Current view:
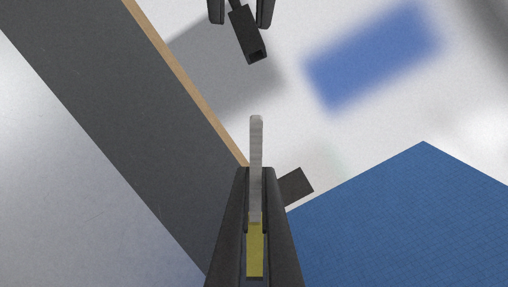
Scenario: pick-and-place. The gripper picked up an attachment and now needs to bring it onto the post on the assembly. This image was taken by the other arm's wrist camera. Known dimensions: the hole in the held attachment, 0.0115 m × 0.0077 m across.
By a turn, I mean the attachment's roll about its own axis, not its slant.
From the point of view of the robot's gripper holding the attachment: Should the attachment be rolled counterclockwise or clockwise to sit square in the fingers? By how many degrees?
22.9° counterclockwise
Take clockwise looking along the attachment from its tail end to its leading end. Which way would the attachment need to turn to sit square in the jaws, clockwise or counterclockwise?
counterclockwise
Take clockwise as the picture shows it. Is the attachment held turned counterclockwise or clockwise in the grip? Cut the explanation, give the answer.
counterclockwise
